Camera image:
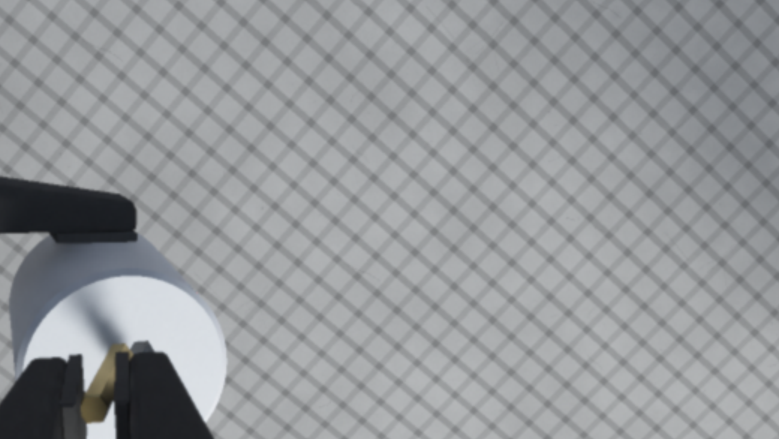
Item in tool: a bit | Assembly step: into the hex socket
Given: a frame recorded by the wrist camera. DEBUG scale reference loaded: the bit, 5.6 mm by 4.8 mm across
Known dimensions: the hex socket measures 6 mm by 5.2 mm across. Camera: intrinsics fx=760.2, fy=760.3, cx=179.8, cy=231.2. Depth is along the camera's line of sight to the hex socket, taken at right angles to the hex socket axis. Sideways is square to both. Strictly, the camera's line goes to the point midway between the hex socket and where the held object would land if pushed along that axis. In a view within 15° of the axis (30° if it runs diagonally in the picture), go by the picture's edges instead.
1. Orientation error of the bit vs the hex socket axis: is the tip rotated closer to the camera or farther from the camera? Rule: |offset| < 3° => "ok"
farther
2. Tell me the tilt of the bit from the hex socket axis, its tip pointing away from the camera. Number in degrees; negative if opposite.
13
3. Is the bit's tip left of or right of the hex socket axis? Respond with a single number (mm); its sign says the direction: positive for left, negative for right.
4.1
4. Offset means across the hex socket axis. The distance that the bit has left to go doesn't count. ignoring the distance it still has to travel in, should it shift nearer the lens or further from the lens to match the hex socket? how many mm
further from the lens, 2.1 mm
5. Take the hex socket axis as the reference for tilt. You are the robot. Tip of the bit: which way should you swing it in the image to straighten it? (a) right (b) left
b
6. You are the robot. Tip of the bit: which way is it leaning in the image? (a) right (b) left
a
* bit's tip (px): (120, 354)
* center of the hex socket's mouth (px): (141, 352)
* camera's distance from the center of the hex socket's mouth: 16.1 cm
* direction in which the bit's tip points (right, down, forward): [0.05, -0.11, 0.99]
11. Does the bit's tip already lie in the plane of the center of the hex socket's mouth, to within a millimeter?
yes
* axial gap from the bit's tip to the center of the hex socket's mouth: 0.8 mm
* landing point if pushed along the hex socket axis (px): (119, 353)
